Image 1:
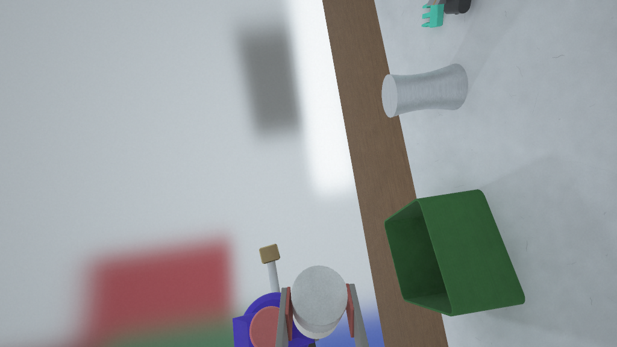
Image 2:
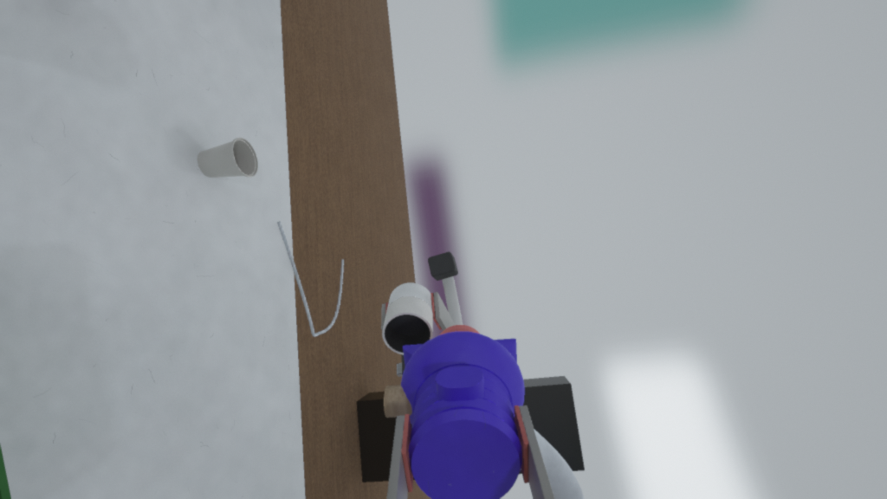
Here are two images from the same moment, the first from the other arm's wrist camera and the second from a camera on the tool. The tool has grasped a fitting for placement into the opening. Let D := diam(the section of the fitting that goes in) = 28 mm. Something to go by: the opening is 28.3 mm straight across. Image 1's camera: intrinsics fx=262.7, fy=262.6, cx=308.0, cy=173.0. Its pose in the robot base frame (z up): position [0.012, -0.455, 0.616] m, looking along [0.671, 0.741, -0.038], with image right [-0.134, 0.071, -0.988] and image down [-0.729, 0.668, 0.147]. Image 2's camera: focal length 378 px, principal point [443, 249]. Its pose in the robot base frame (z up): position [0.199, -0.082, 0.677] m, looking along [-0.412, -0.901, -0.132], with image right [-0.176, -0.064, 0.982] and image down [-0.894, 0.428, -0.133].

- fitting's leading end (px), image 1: [269, 328]
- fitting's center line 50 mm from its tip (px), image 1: [275, 331]
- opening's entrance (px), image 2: [407, 334]

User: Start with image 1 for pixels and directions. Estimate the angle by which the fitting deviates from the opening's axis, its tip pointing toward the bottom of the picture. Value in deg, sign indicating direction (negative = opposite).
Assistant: 7.4

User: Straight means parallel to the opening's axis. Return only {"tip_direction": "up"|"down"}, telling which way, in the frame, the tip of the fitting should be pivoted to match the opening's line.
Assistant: {"tip_direction": "up"}

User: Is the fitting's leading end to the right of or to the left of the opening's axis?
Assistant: left

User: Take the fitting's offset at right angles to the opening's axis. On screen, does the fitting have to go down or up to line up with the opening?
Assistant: Up

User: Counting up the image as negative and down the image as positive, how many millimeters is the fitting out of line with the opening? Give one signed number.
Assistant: +7.8 mm
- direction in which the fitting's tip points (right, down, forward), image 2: [0.02, -0.26, 0.97]
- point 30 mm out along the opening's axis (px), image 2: [403, 366]
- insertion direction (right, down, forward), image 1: [0.03, -0.64, -0.76]
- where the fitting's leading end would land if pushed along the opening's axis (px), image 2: [458, 331]
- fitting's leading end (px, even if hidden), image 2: [460, 343]
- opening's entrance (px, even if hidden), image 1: [315, 311]
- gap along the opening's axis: 13.1 mm
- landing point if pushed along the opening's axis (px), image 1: [267, 324]
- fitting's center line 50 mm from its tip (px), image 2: [462, 398]
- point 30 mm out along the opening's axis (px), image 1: [313, 321]

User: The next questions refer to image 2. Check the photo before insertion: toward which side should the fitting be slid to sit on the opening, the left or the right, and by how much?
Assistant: The left, 31.5 mm

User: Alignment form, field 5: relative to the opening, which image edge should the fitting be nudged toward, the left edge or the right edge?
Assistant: Left edge
